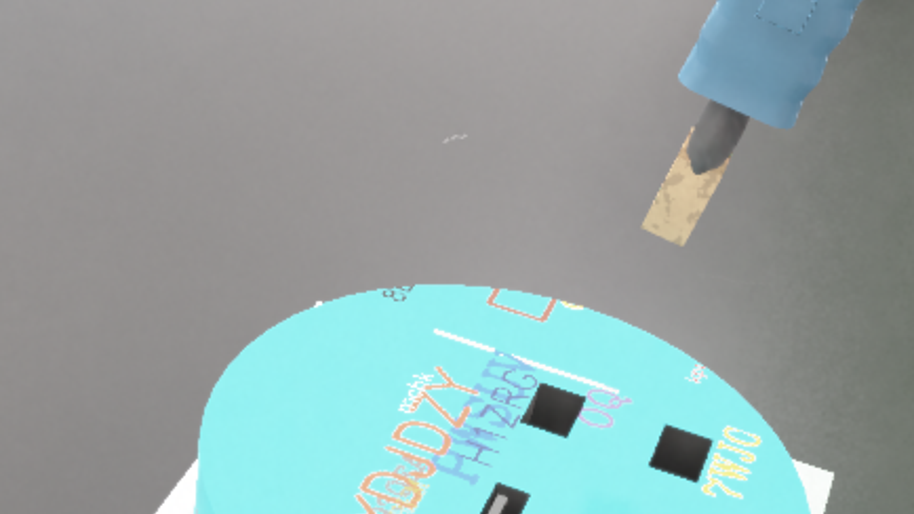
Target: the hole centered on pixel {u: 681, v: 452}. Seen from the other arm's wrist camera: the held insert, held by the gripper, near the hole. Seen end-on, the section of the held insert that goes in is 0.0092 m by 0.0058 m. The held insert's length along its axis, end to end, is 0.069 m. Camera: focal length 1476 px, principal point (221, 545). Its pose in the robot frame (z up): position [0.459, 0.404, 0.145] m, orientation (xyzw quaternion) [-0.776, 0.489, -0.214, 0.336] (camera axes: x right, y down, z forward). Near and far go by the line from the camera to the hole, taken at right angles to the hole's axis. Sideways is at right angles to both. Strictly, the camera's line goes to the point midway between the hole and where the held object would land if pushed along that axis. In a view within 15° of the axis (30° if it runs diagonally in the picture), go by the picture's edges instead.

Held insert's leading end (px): (668, 222)
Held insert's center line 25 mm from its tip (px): (764, 44)
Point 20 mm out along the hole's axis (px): (727, 333)
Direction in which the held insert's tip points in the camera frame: [-0.23, 0.67, 0.70]
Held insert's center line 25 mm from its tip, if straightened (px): (729, 36)
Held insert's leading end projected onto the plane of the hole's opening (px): (613, 390)
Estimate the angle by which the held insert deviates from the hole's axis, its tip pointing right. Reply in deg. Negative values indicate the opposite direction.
-9
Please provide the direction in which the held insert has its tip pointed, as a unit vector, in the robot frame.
[-0.05, 0.23, -0.97]
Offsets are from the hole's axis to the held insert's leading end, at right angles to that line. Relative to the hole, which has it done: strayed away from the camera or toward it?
away
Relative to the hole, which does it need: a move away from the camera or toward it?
toward
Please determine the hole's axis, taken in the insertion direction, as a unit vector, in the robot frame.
[0.00, 0.07, -1.00]
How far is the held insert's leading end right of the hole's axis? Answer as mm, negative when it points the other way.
-11.4
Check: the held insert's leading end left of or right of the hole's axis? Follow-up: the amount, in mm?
Left, 11.4 mm
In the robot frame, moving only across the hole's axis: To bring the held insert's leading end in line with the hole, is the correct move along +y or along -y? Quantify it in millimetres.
-y, 11.7 mm
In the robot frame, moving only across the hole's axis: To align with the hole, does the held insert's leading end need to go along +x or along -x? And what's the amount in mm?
-x, 8.5 mm
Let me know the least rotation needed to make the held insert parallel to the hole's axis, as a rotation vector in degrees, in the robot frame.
[-9, -3, 0]
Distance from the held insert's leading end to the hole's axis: 14.5 mm
